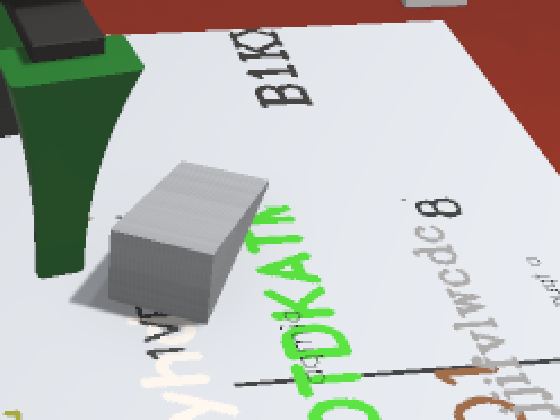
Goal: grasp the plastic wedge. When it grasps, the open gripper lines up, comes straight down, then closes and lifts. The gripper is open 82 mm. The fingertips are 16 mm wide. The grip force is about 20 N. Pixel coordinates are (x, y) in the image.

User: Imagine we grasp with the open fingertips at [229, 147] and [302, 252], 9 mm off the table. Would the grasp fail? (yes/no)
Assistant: yes
